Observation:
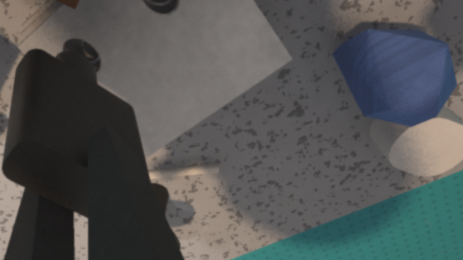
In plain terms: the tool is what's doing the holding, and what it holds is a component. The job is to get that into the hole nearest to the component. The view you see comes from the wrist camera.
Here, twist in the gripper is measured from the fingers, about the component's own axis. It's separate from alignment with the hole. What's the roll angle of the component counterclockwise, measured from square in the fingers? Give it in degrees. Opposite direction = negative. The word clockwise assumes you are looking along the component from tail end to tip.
+12.8

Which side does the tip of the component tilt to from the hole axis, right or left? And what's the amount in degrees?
Left, 1.7°

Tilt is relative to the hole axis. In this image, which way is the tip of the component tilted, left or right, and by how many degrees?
Left, 1.7 degrees

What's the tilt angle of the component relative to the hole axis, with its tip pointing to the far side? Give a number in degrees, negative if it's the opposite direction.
+1.2

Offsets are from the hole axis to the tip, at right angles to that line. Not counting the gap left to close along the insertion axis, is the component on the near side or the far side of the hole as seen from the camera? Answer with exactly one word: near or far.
near

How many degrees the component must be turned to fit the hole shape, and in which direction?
12.9° clockwise
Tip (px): (75, 67)
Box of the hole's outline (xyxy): [63, 39, 100, 75]
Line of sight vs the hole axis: 26.0°
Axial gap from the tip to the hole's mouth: 21 mm
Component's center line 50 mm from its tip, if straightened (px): (75, 128)
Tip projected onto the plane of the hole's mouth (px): (75, 47)
